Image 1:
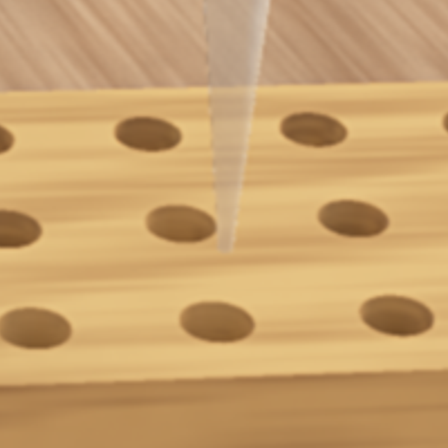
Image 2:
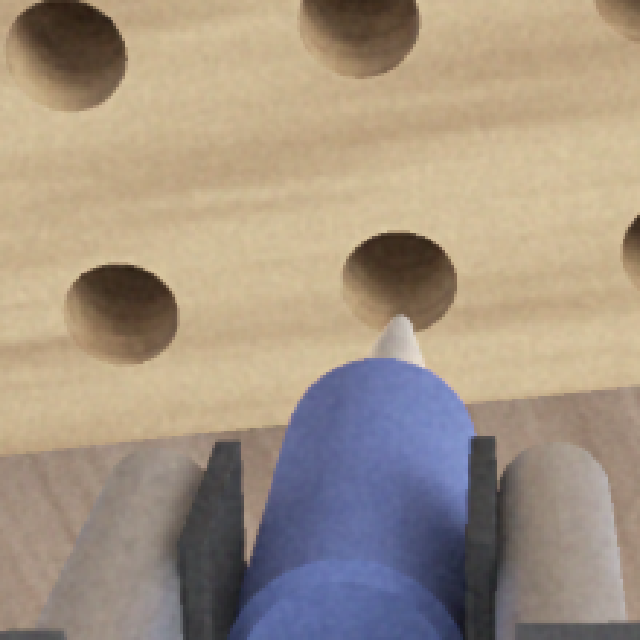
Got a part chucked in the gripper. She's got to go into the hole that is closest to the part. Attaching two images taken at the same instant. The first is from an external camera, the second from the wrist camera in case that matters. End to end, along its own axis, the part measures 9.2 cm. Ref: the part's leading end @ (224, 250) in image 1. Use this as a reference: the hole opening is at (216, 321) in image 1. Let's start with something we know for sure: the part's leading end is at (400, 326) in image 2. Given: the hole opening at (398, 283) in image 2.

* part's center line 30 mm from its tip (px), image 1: (234, 39)
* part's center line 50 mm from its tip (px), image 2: (375, 482)
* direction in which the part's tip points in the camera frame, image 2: [0.00, -0.28, 0.96]
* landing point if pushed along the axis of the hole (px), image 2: (401, 269)
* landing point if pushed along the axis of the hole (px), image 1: (217, 316)

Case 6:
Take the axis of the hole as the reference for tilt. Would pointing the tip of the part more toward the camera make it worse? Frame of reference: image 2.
No

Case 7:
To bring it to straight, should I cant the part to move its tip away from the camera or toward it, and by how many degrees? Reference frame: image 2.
Tip toward the camera, 15°

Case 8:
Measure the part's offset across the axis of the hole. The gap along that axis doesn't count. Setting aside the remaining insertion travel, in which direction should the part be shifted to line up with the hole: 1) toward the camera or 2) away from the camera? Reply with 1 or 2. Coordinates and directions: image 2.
2

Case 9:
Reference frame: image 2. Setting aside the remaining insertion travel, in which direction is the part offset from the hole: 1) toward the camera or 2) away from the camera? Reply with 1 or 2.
1
